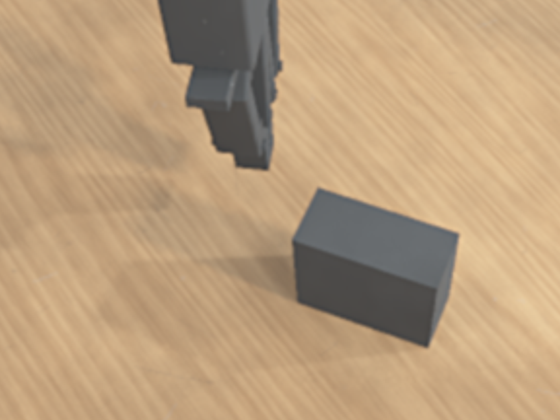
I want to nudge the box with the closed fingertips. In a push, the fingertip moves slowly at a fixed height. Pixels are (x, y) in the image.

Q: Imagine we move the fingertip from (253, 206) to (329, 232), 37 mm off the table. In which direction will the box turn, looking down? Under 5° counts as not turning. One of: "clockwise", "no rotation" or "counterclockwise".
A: no rotation
